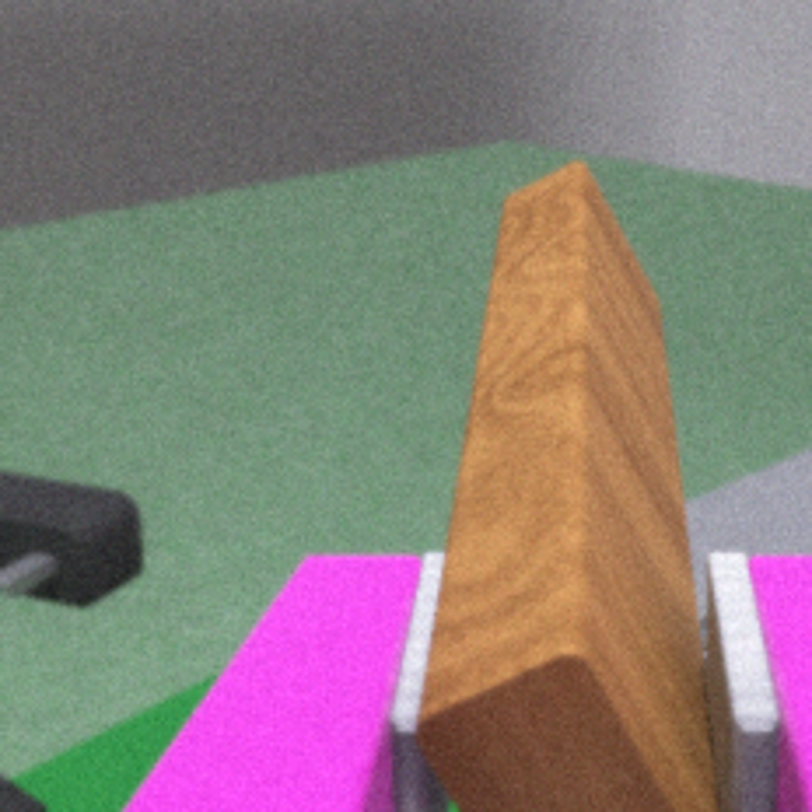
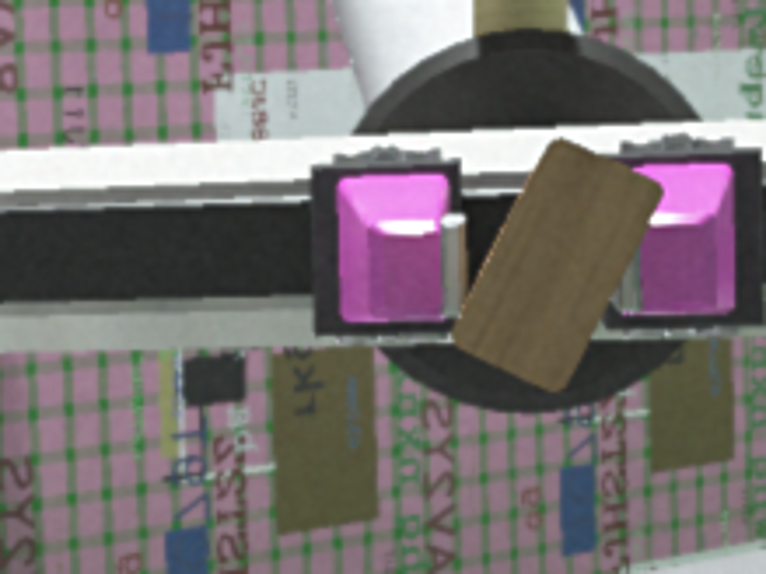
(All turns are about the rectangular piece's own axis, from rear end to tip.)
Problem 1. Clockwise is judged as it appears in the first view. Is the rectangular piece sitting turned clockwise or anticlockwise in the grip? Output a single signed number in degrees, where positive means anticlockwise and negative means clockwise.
28
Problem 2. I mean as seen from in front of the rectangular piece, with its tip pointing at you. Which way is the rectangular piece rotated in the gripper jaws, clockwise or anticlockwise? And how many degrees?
clockwise, 28°
